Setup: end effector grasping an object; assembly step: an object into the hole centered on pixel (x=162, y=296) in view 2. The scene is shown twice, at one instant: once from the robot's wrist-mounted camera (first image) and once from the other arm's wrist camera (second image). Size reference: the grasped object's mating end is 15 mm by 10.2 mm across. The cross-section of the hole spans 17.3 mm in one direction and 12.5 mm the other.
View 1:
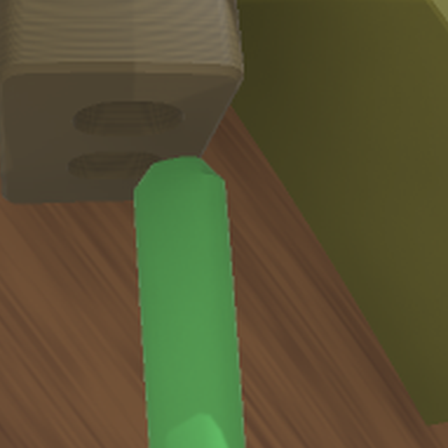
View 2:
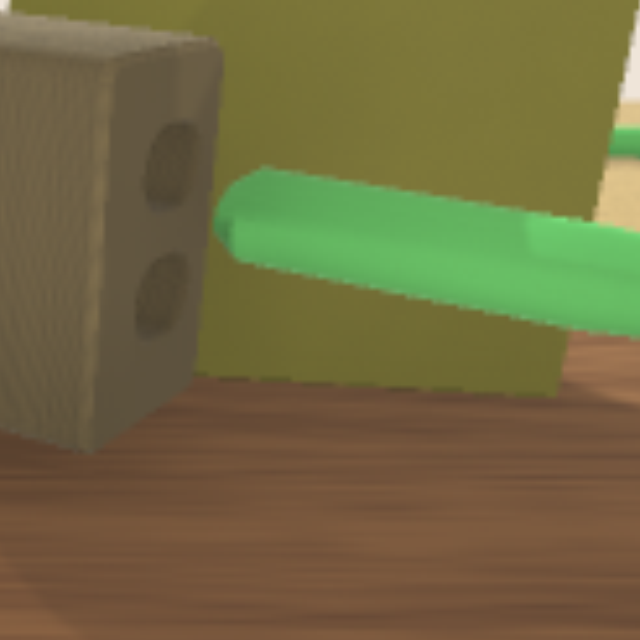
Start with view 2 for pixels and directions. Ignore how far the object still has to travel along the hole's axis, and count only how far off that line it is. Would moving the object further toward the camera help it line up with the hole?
Yes

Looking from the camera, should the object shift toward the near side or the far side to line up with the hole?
Near side

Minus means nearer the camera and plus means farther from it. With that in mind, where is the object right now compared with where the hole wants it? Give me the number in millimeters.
+4.7 mm

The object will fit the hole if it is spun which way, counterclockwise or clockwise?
clockwise

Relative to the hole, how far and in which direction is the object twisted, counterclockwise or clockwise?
It's twisted 31° counterclockwise.

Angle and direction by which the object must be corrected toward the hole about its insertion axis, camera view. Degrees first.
31° clockwise

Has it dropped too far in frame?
No
